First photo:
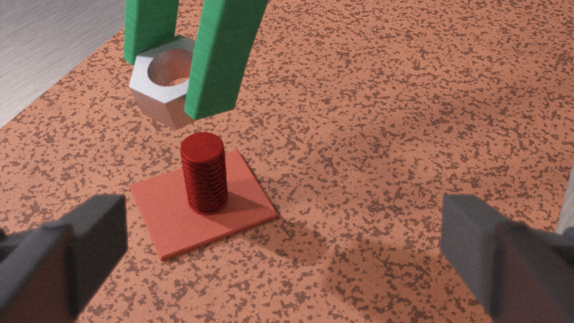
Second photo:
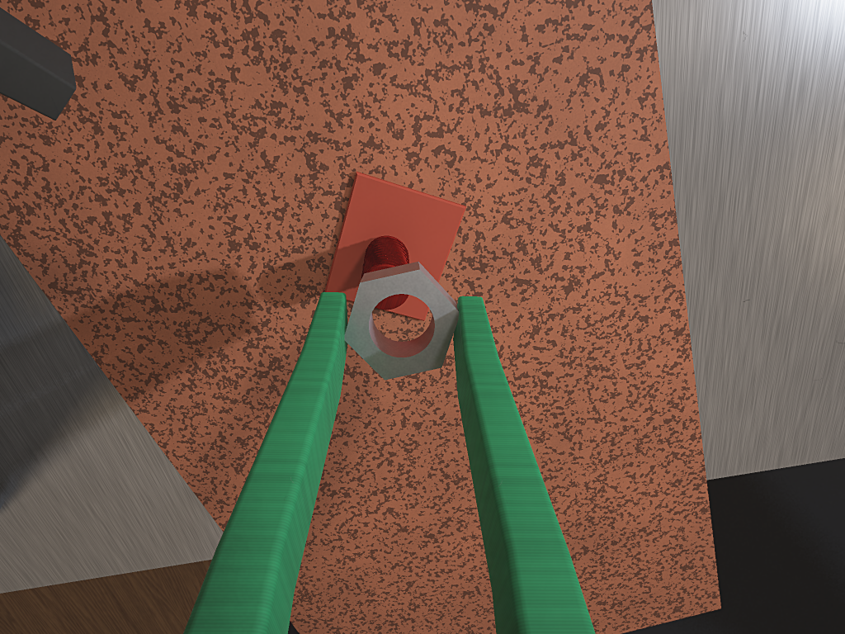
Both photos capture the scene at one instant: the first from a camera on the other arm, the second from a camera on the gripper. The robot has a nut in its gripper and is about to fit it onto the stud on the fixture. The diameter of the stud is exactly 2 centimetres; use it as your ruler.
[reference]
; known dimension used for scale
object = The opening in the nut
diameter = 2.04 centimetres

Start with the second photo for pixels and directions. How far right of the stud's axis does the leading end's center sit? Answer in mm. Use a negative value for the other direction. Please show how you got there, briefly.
Leading end at (402, 313), stud at (385, 288)
Gap along the axis ≈ 26.4 mm
Pushed straight on, it lands at (401, 282)
Its miss has a component of 15.5 px right
Scale that way ≈ 2.59 px/mm
Offset = 15.5 / 2.59 = 6.0 mm
So: 6.0
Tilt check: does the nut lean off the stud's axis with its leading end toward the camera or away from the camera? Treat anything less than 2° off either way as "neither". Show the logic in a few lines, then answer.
If it were straight, the nut would be seen about 26° from end-on
It's seen about 14° from end-on
Its rear end leans 26 - 14 = 12° toward the camera, so its leading end points away from the camera
So: Away
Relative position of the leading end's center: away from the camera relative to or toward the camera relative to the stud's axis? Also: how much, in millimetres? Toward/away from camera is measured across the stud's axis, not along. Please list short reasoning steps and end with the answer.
The second photo: leading end at (402, 313), stud at (385, 288)
The first photo: leading end at (183, 95), stud at (201, 145)
Let g be the gap along the axis, d the offset away from the second photo's camera, and s the offset to the right in the second photo
s ≈ 6.0 mm
In the second photo it looks 8.2 mm out along the axis: 0.4 g + 0.92 d - 0.03 s = 8.2
In the first photo it looks 21.7 mm out along the axis: 0.72 g + 0.38 d + 0.58 s = 21.7
Solving: g = 26.6 mm, d = -2.5 mm
So: Toward, 2.5 mm
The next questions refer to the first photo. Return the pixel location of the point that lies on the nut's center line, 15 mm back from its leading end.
(173, 70)
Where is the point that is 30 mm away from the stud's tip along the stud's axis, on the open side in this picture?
(195, 93)
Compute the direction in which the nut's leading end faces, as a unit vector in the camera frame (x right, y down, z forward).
[0.13, 0.58, 0.81]
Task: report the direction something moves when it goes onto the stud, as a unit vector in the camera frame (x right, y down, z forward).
[-0.01, 0.70, 0.71]
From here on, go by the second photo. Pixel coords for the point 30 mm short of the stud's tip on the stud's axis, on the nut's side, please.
(384, 323)
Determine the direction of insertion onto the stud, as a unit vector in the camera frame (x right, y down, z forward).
[-0.05, -0.45, 0.89]
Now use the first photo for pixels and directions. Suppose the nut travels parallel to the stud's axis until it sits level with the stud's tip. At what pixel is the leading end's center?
(189, 141)
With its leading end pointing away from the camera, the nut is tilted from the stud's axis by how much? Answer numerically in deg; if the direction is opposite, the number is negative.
8
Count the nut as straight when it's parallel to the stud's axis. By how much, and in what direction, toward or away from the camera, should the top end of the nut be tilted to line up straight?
8° away from the camera
